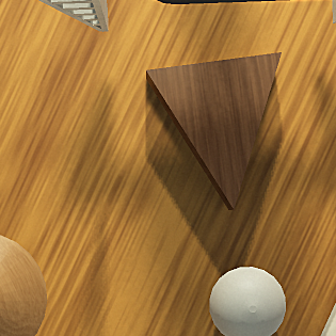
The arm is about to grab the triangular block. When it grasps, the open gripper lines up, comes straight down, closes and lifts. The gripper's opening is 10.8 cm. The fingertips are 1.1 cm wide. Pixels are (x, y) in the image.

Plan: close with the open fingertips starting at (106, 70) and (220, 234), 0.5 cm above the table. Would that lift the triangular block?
No.
